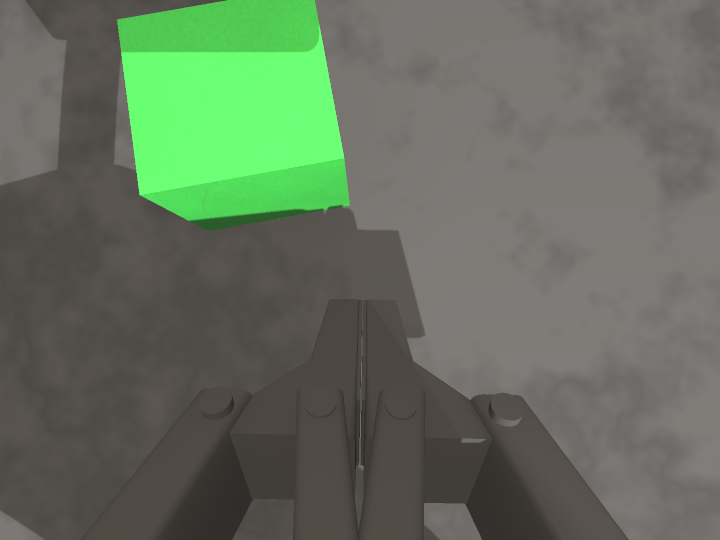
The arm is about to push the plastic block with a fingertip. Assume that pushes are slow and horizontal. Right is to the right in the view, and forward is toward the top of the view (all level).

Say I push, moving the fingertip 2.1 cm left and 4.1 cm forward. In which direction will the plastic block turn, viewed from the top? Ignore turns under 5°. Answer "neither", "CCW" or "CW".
neither
